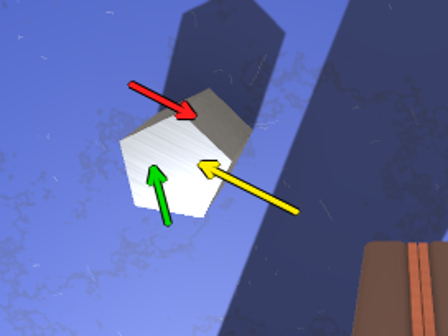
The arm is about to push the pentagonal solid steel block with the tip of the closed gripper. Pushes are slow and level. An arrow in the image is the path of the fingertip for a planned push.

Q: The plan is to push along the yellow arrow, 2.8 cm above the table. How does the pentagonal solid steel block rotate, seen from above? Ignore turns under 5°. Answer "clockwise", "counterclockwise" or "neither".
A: neither
